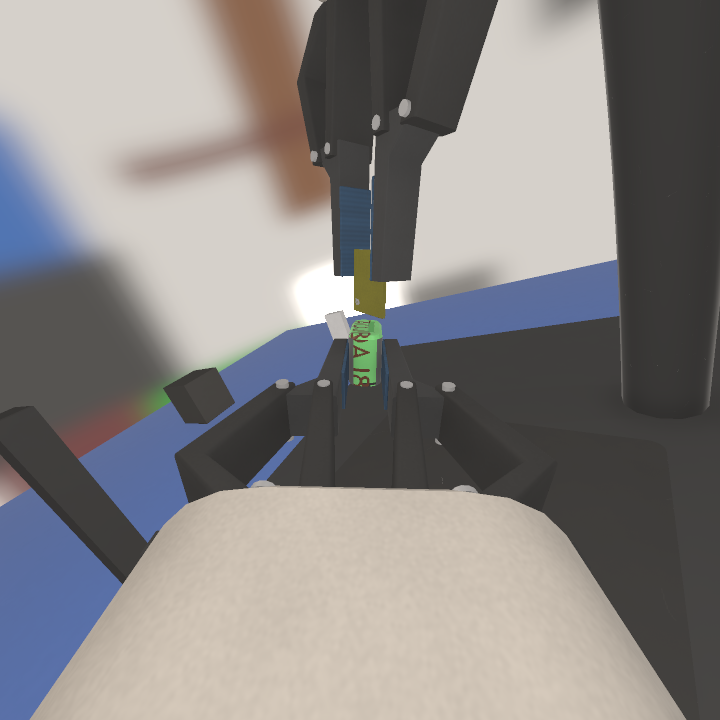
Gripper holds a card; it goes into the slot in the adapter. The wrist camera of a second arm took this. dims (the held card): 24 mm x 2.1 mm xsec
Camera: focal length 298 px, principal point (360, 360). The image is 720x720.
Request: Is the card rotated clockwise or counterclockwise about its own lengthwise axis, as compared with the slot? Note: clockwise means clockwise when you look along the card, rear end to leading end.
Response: counterclockwise
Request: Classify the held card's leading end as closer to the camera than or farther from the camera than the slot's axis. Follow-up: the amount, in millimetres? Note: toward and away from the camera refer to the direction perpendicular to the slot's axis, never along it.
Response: Unclear from this view: somewhere between 6.0 mm closer and 4.0 mm farther. A closer look or another angle would help.
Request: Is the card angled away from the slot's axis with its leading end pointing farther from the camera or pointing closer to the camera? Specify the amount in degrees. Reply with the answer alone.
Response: 1 degree farther
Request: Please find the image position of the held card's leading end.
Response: (368, 314)
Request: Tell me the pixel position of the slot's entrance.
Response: (371, 326)
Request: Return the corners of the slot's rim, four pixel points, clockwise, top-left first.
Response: (368, 320), (374, 320), (374, 332), (368, 331)
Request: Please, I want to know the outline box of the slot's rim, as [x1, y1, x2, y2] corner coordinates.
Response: [368, 320, 374, 332]
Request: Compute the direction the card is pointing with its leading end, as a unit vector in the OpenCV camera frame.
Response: [-0.01, 0.93, 0.37]
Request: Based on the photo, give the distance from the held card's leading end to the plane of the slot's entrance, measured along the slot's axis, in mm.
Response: 6.7
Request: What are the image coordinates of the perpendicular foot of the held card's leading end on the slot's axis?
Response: (371, 313)
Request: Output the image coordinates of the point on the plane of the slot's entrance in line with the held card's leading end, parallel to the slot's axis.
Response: (368, 326)
